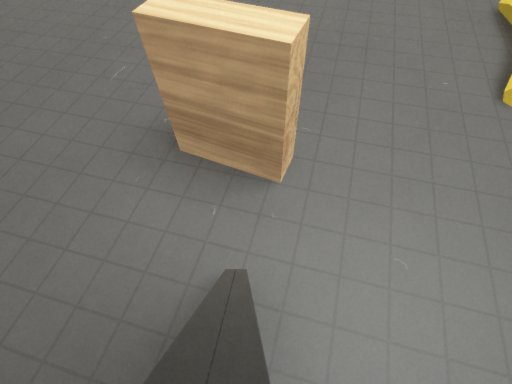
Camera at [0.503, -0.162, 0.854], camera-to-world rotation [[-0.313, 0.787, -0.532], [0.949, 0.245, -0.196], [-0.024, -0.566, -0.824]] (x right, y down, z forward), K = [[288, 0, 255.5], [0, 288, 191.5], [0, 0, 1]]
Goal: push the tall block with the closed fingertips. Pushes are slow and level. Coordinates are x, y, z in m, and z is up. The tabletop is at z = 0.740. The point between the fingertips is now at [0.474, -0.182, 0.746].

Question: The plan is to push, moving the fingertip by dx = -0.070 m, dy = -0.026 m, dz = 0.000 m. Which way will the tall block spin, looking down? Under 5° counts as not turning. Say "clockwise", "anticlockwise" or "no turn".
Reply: anticlockwise
